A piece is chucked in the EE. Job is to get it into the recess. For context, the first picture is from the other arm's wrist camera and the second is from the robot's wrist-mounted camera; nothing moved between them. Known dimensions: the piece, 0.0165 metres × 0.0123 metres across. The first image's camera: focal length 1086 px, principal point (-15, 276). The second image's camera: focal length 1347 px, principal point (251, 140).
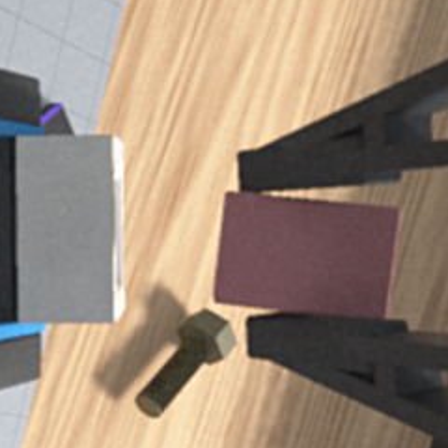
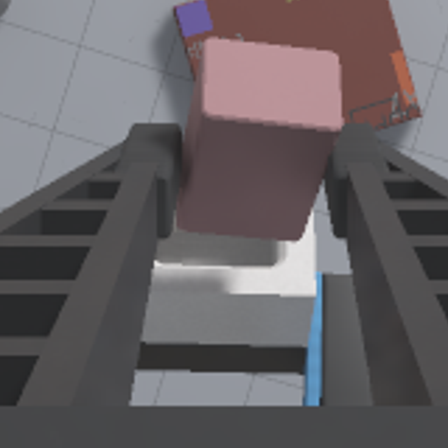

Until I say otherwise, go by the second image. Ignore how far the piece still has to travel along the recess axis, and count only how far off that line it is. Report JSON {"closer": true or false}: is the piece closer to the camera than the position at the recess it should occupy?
{"closer": true}
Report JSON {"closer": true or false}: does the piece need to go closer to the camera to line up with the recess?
{"closer": false}
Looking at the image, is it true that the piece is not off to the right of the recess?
No
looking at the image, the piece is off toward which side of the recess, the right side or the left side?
the right side
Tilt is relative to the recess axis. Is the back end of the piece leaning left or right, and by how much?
Right, 7°
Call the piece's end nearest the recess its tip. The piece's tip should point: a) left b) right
b
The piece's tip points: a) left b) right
a
